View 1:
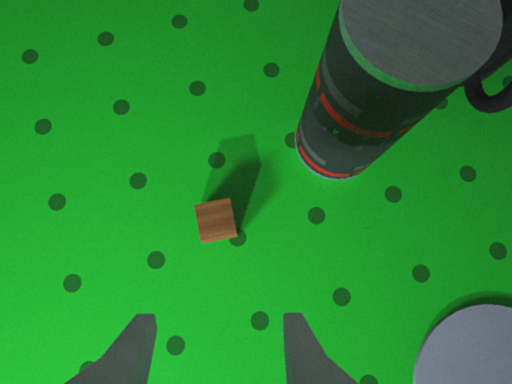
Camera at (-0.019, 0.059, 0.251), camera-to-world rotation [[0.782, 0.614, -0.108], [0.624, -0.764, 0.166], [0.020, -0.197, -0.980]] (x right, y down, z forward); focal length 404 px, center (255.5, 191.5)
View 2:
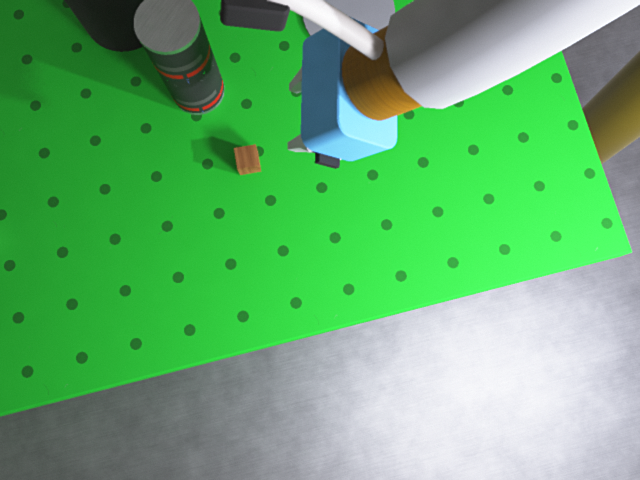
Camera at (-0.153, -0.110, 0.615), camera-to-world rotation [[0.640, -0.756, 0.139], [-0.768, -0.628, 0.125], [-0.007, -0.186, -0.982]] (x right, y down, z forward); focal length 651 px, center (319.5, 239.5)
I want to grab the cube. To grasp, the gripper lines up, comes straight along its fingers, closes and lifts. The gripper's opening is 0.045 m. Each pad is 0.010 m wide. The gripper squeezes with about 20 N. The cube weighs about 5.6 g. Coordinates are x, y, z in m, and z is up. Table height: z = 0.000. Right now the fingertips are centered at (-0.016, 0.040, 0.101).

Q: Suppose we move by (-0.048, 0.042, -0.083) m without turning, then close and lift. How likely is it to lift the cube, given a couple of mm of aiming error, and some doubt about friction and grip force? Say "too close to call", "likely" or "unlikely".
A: too close to call
